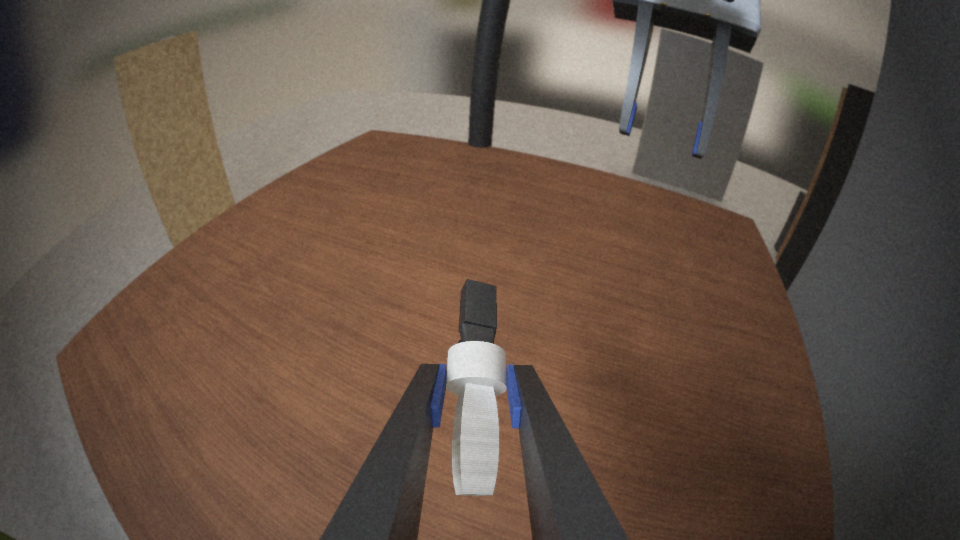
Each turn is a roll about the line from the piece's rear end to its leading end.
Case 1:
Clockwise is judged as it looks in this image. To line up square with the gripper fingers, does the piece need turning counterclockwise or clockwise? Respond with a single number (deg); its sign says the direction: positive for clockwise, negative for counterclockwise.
-19

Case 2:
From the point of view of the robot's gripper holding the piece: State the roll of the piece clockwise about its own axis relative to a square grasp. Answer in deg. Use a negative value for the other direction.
19
